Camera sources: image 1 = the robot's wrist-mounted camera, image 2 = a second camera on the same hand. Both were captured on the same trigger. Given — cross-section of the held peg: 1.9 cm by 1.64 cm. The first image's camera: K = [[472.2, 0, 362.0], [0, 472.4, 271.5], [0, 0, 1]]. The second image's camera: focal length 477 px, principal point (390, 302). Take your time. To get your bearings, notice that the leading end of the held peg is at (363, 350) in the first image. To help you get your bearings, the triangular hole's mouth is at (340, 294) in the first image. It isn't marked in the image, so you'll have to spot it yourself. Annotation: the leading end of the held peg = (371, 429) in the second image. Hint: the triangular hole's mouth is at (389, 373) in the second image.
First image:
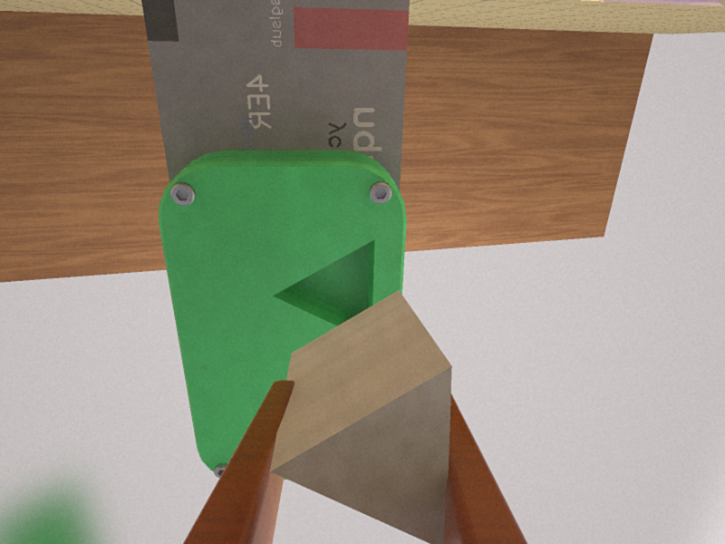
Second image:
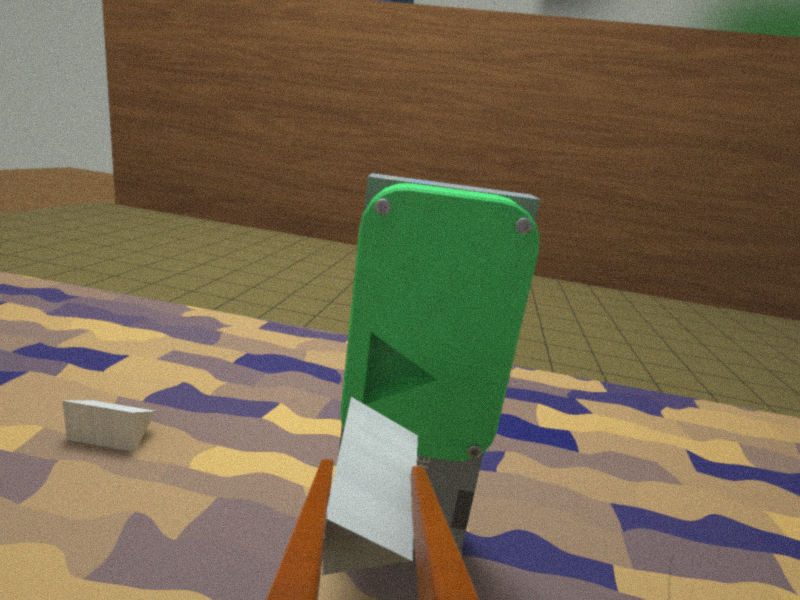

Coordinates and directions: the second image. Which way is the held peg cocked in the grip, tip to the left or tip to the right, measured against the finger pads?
right

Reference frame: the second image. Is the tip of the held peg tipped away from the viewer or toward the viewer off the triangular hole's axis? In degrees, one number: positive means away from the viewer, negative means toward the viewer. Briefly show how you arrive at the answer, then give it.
If it were straight, the held peg would be seen about 34° from end-on
It's seen about 48° from end-on
Its back end leans 48 - 34 = 14° away from the viewer, so its tip points toward the viewer
=> -14

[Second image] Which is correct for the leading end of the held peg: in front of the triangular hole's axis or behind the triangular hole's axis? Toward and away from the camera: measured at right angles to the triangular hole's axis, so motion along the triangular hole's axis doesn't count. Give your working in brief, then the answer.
The second image: tip at (371, 429), triangular hole at (389, 373)
The first image: tip at (363, 350), triangular hole at (340, 294)
Let g be the gap along the axis, d the offset away from the second image's camera, and s the offset to the right in the second image
s ≈ -2.3 mm
In the second image it looks 13.6 mm out along the axis: 0.46 g + 0.89 d + 0.02 s = 13.6
In the first image it looks 9.1 mm out along the axis: 0.46 g - 0.88 d - 0.1 s = 9.1
Solving: g = 24.4 mm, d = 2.7 mm
=> behind
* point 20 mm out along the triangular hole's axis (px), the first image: (345, 350)
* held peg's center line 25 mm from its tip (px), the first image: (383, 437)
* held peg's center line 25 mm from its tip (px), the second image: (356, 528)
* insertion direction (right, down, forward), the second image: [0.07, -0.32, 0.94]
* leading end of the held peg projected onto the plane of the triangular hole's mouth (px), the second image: (380, 380)
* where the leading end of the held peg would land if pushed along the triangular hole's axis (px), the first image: (351, 281)

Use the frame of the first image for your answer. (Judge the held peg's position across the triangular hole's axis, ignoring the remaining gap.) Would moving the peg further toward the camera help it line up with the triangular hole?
No

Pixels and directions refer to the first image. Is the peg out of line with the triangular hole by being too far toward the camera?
Yes

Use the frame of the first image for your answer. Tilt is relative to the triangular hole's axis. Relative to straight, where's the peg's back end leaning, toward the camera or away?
It's leaning toward the camera.

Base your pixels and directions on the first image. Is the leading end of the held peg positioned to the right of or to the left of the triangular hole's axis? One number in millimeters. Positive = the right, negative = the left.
2.7

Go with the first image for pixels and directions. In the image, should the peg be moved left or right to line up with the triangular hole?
Left
